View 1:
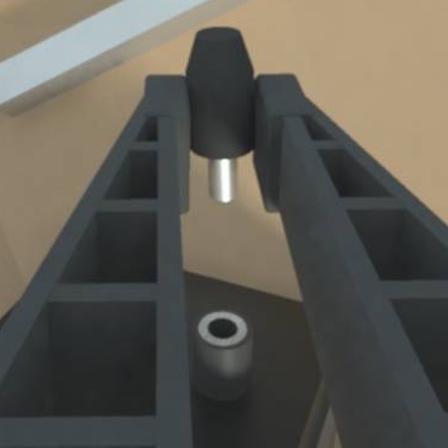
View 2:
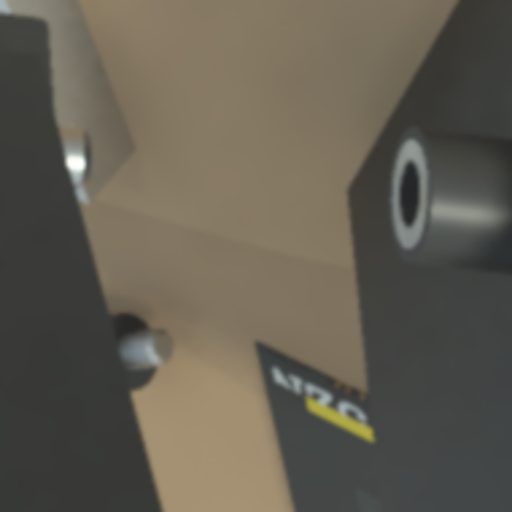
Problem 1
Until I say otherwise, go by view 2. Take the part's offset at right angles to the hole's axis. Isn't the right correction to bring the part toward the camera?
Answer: No

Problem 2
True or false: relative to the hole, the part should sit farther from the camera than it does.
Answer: True
